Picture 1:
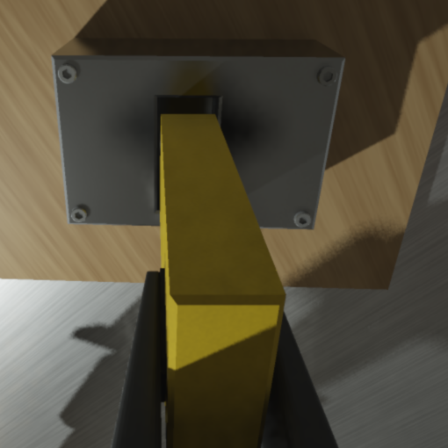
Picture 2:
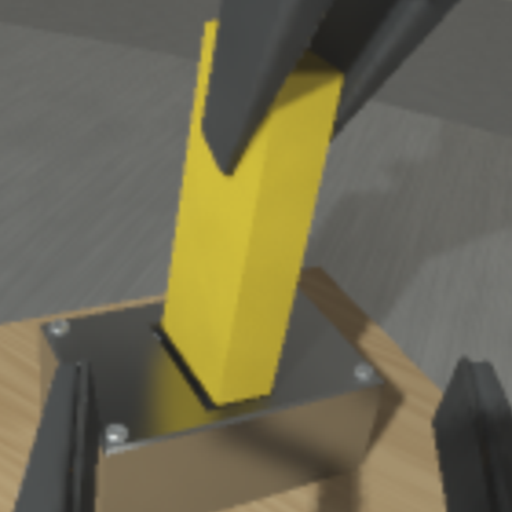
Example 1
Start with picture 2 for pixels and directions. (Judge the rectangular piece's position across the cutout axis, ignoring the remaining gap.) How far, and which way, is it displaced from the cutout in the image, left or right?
1.7 mm right
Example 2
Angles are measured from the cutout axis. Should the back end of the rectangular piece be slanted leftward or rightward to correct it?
It should be slanted leftward.
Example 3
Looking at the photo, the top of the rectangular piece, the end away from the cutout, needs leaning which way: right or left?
left
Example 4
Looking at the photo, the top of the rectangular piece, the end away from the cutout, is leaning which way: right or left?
right
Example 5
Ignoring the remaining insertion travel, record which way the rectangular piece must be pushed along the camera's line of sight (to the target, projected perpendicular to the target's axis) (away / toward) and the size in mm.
Away, 3.0 mm
